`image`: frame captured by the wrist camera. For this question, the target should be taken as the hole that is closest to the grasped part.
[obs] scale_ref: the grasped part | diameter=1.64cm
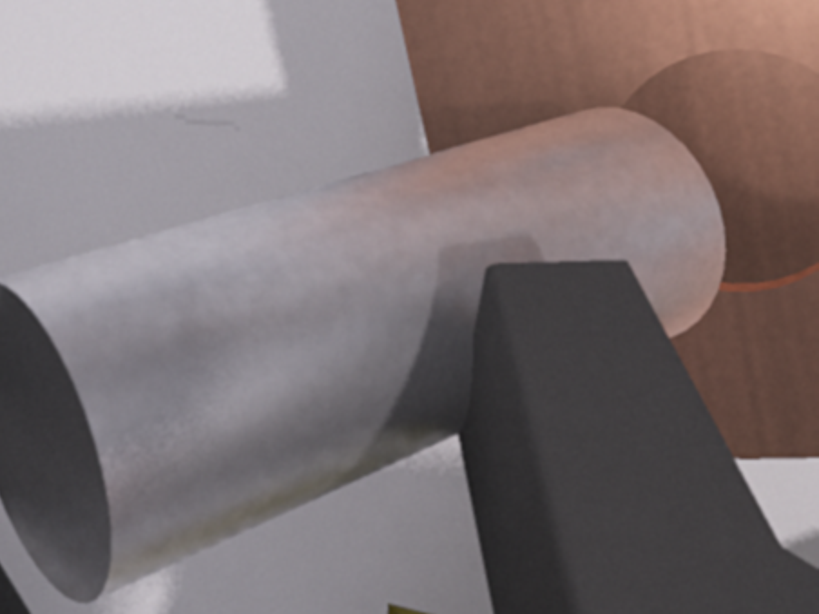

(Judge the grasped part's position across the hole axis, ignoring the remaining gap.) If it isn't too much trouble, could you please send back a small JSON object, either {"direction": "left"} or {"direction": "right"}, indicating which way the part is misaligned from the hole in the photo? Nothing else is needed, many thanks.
{"direction": "left"}
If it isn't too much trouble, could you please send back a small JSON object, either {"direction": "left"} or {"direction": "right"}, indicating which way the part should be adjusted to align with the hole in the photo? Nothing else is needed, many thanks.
{"direction": "right"}
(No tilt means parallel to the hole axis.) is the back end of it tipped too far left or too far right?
left
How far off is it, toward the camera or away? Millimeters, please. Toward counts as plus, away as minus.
-5 mm
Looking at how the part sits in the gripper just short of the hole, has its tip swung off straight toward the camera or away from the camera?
Its tip has swung 12° toward the camera.
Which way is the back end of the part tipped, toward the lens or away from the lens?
Away from the lens
